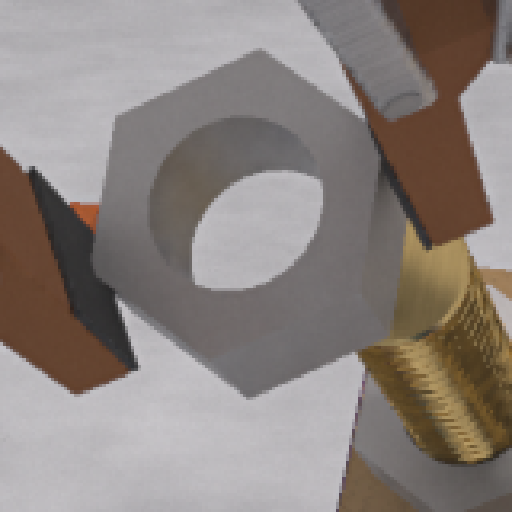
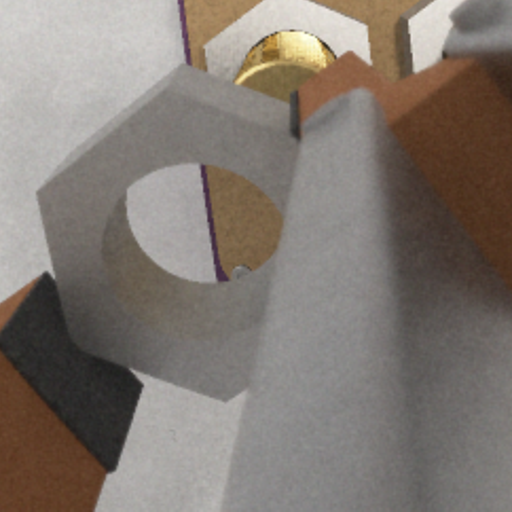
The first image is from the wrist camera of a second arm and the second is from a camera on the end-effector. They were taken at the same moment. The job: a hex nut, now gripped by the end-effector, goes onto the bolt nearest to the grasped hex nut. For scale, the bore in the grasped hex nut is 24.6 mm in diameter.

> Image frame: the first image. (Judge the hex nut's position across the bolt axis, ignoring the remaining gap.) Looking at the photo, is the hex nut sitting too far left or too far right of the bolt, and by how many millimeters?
Too far left, 13.2 mm
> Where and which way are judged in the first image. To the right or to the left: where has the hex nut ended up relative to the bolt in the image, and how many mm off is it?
To the left, 13.2 mm
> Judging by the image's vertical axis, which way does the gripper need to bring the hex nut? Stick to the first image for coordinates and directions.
Up
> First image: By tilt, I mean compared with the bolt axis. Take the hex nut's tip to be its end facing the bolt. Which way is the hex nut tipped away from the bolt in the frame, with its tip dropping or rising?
rising
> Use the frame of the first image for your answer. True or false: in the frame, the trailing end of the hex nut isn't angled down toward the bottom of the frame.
False
